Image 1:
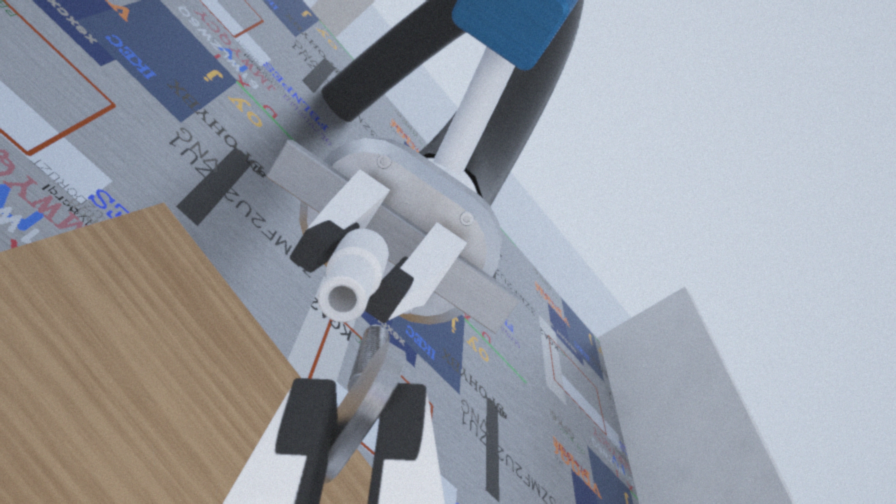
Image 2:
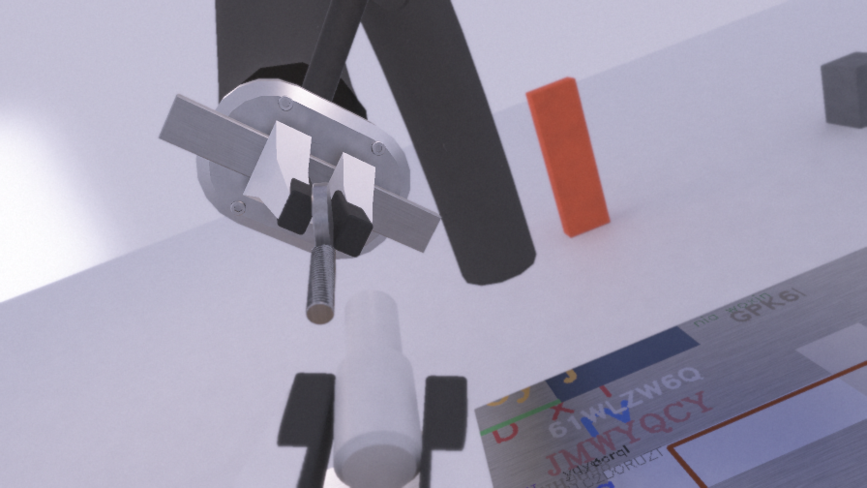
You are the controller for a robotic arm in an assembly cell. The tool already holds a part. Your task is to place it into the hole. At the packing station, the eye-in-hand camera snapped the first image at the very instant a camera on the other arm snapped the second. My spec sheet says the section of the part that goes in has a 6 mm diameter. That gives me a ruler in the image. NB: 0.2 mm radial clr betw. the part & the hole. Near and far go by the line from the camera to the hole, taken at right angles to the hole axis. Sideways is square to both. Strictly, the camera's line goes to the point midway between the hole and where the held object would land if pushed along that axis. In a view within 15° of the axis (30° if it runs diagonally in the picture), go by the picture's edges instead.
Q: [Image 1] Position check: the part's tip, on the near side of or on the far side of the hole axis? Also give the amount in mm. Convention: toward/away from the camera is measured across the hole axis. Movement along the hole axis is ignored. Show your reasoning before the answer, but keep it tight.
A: Image 1: leading end at (376, 336), hole at (342, 300)
Image 2: leading end at (319, 314), hole at (371, 310)
Let g be the gap along the axis, d the offset away from image 1's camera, and s the offset to the right in image 1
s ≈ 9.8 mm
In image 1 it looks 4.3 mm out along the axis: 0.37 g + 0.92 d - 0.08 s = 4.3
In image 2 it looks -0.1 mm out along the axis: 0.61 g - 0.78 d + 0.18 s = -0.1
Solving: g = 2.6 mm, d = 4.5 mm
Answer: 4.5 mm to the far side
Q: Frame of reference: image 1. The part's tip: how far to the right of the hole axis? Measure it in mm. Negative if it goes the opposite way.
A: 9.8
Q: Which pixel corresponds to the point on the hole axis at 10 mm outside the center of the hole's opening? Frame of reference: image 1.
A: (334, 316)
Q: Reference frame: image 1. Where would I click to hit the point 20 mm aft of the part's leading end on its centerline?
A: (365, 378)
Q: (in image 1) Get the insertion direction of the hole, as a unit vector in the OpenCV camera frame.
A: [0.00, -0.27, 0.96]
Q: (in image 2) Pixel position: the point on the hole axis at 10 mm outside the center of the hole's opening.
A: (369, 282)
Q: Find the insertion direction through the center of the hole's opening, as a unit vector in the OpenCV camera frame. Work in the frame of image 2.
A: [0.12, 0.52, -0.85]
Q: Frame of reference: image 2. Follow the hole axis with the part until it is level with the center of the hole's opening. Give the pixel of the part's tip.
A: (319, 322)
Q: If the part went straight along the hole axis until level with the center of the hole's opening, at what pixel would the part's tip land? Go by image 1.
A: (377, 331)
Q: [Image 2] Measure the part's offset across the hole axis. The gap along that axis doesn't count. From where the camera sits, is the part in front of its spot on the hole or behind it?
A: behind
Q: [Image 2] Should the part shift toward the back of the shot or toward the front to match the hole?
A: Toward the front
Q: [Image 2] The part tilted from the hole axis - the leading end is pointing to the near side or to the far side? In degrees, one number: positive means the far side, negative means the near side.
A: 0
